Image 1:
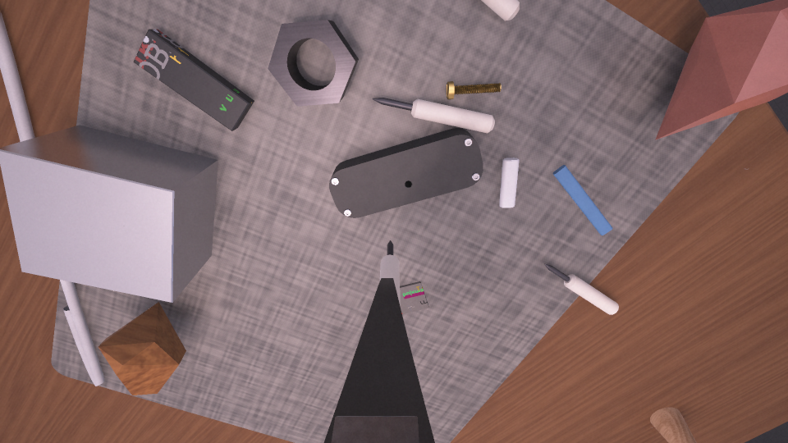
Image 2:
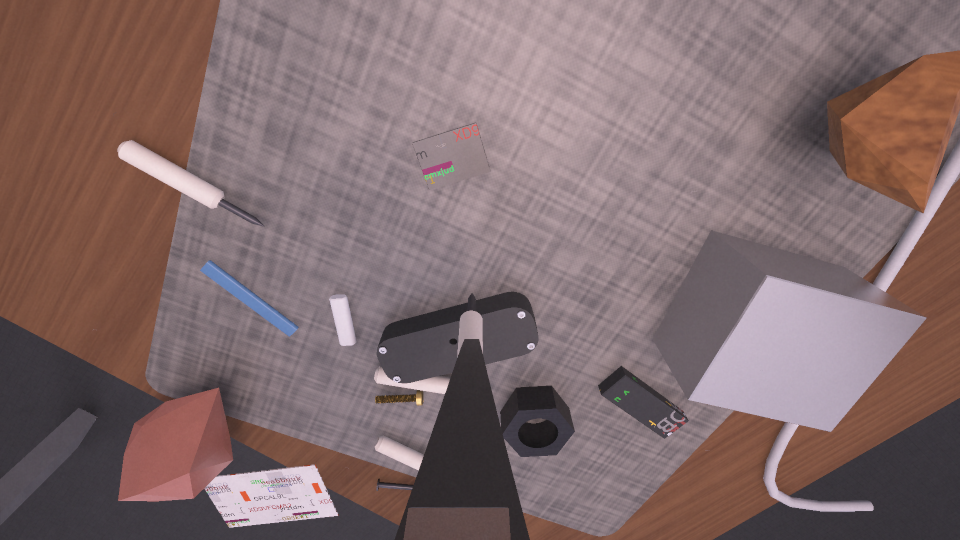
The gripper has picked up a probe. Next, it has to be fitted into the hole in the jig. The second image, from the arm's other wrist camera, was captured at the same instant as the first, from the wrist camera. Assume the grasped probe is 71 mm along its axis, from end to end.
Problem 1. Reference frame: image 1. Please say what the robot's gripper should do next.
Move the probe 11.8 mm to the right and 33.8 mm nearer to the camera. Then push it straight in.
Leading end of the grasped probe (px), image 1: x=390, y=240
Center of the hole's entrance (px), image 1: x=408, y=184
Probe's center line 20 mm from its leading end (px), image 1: x=390, y=258
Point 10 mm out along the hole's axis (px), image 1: x=409, y=190
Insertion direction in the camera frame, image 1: [0.00, -0.45, 0.89]
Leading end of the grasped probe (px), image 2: x=472, y=293
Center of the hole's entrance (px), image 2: x=453, y=341
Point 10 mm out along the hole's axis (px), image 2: x=452, y=353
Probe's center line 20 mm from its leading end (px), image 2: x=471, y=314
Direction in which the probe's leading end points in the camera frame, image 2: [0.00, -0.45, 0.89]
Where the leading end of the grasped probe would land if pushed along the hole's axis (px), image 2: x=472, y=287
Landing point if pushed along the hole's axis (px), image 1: x=390, y=235

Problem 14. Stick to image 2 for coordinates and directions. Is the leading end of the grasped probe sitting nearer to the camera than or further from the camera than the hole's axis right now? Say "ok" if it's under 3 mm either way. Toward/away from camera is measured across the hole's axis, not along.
Nearer
